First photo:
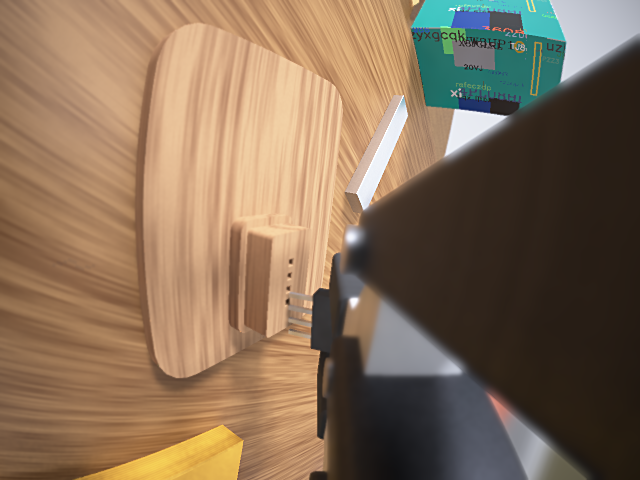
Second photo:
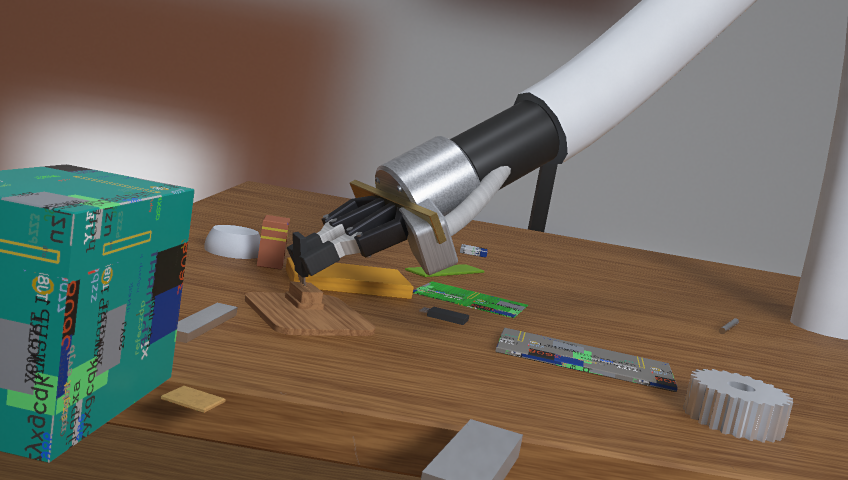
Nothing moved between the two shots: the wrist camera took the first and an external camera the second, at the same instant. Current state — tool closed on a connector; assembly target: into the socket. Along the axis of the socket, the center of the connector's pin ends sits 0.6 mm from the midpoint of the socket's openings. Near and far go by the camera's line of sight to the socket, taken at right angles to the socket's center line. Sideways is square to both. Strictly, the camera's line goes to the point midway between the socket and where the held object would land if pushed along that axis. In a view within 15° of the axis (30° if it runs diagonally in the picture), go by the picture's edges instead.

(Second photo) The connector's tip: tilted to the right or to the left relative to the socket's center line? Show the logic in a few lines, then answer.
Tip at [302, 282]
30 mm back along its center line: [299, 241]
If it were straight, that would be at [308, 240]
The difference has a component of 8.6 px to the left
At about 1.5 px/mm, that's 8.6 / 1.5 = 5.7 mm
Its tail end leans asin(5.7 / 30) = 11° that way, so its tip points to the right
Answer: Right
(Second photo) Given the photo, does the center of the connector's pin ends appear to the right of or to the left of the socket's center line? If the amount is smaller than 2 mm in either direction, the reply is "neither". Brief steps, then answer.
Tip at [302, 282], socket at [306, 287]
Gap along the axis ≈ 0.6 mm
Pushed straight in, it lands at [301, 283]
Its miss has a component of 5.0 px to the left
Scale that way ≈ 1.49 px/mm
Offset = 5.0 / 1.49 = 3.4 mm
Answer: Left
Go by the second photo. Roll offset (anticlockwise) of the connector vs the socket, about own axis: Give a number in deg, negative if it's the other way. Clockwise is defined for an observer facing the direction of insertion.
+1
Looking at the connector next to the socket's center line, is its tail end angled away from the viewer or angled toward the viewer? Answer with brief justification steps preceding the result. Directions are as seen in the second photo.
If it were straight, the connector would be seen about 76° from end-on
It's seen about 68° from end-on
Its tail end leans 76 - 68 = 8° toward the viewer, so its tip points away from the viewer
Answer: Toward
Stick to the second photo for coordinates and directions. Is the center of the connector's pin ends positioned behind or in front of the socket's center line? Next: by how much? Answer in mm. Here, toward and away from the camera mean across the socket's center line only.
Behind, 7.5 mm
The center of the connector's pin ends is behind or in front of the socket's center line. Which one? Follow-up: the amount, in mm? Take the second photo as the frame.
Behind, 7.5 mm
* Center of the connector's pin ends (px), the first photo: [289, 313]
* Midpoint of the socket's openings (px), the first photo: [289, 282]
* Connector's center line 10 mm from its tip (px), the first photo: [327, 321]
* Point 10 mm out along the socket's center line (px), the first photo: [324, 295]
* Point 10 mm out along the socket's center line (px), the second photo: [308, 272]
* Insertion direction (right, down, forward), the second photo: [-0.17, 0.97, 0.17]
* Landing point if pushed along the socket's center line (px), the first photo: [287, 312]
